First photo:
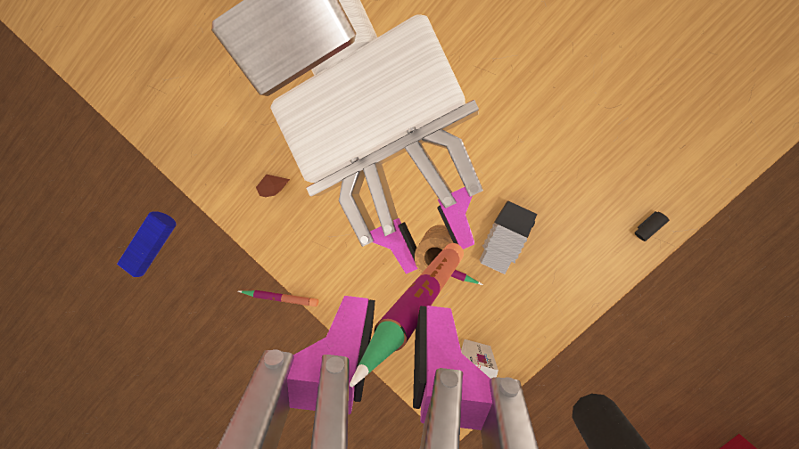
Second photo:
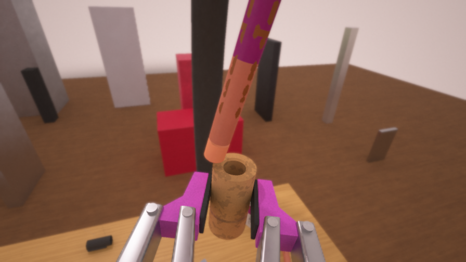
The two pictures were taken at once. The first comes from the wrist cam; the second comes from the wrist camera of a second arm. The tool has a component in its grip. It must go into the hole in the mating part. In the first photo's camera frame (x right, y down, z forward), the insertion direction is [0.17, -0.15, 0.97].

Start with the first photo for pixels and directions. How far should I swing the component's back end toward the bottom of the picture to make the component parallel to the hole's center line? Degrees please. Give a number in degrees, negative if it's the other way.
-3

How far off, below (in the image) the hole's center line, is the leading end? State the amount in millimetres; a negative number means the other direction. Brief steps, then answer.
Leading end at (454, 252), hole at (435, 258)
Gap along the axis ≈ 3.5 mm
Pushed straight in, it lands at (454, 250)
Its miss has a component of 8.1 px toward the top of the picture
Scale that way ≈ 1.88 px/mm
Offset = 8.1 / 1.88 = 4.3 mm
=> -4.3

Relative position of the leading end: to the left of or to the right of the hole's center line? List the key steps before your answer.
Leading end at (454, 252), hole at (435, 258)
Gap along the axis ≈ 3.5 mm
Pushed straight in, it lands at (454, 250)
Its miss has a component of 19.0 px right
Scale that way ≈ 1.94 px/mm
Offset = 19.0 / 1.94 = 9.8 mm
=> right

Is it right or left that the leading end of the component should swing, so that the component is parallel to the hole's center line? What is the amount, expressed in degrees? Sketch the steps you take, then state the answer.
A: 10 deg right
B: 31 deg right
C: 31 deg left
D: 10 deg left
Leading end at (454, 252)
50 mm back along its center line: (426, 287)
If it were straight, that would be at (450, 282)
The difference has a component of 23.6 px left
At about 2.63 px/mm, that's 23.6 / 2.63 = 9.0 mm
Its back end leans asin(9.0 / 50) = 10° that way, so its leading end points right
=> D

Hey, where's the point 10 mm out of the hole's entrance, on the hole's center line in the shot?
(433, 263)

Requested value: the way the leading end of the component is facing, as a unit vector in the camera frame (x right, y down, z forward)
[0.34, -0.21, 0.92]

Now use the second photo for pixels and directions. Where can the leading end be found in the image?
(213, 157)

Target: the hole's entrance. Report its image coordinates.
(234, 166)

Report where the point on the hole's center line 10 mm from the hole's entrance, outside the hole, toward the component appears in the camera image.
(237, 149)

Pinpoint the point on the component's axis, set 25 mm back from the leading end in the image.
(228, 113)

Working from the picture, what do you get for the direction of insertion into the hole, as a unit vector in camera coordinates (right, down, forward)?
[-0.10, 0.86, 0.50]

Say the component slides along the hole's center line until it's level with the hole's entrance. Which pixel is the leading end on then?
(213, 162)
